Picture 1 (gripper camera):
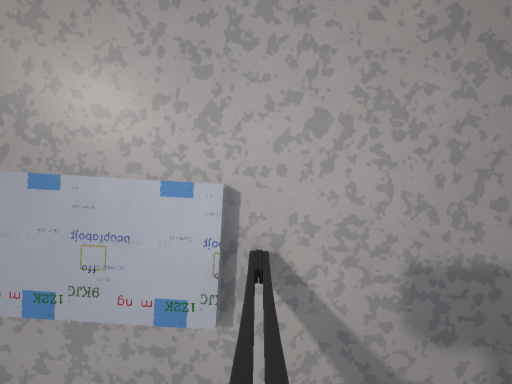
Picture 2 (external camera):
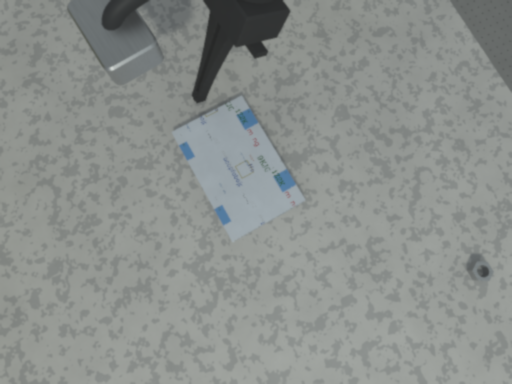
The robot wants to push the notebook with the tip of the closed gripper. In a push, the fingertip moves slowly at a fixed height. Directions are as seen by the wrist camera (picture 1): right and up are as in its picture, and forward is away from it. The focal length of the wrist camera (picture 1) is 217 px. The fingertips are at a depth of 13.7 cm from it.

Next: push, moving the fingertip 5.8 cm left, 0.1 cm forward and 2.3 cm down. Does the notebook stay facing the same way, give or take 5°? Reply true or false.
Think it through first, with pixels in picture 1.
The push goes from (258, 256) to (168, 292).
In picture 1, it goes mostly left.
The center of mass is at (112, 247).
The push's line passes below the center of mass.
Pushing left, below the center of mass, turns it clockwise.
Answer: false

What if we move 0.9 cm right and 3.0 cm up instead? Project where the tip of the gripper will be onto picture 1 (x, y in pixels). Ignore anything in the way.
(273, 208)

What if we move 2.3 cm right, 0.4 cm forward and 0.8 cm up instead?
(293, 242)

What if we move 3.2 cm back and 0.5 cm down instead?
(259, 287)
